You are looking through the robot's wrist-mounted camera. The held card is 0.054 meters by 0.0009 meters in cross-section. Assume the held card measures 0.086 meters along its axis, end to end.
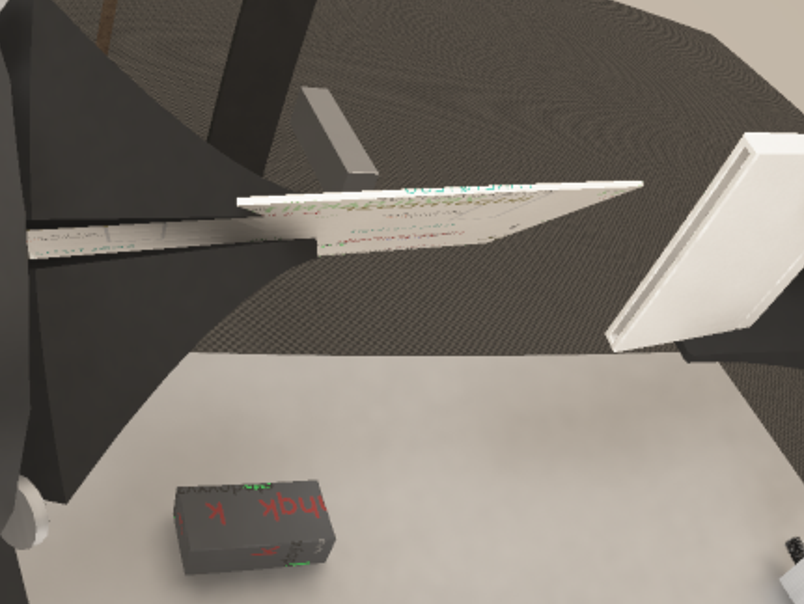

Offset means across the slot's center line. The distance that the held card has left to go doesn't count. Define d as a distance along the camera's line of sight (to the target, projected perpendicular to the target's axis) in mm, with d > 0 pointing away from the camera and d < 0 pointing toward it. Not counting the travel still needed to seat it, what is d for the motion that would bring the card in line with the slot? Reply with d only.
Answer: -6
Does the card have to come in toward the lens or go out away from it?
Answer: in
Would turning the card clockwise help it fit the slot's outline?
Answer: No.
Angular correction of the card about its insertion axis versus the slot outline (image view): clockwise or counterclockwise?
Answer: counterclockwise
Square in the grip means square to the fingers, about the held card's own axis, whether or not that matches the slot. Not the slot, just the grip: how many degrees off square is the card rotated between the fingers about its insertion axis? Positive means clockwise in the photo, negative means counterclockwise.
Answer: -9°
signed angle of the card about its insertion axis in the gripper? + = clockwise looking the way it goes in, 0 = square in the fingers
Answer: -9°
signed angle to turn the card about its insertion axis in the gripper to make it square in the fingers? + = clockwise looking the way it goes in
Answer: +9°
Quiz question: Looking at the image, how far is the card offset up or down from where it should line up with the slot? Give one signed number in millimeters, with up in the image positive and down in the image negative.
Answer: +9 mm
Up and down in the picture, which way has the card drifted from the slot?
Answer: Up
